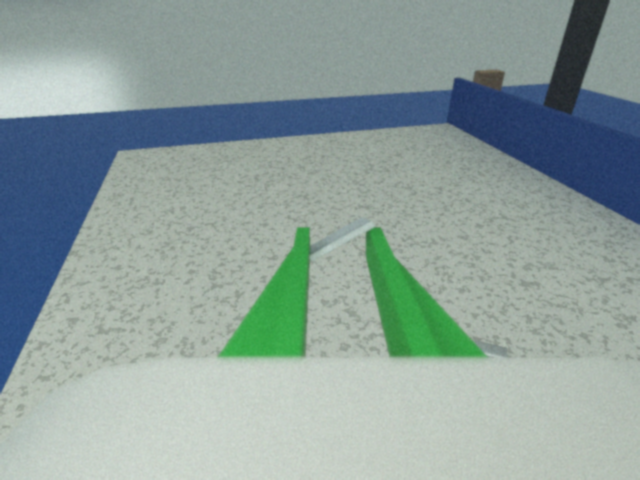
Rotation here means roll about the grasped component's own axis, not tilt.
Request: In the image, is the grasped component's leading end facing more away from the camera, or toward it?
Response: Away
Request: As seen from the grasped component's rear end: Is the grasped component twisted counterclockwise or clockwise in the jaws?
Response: Counterclockwise
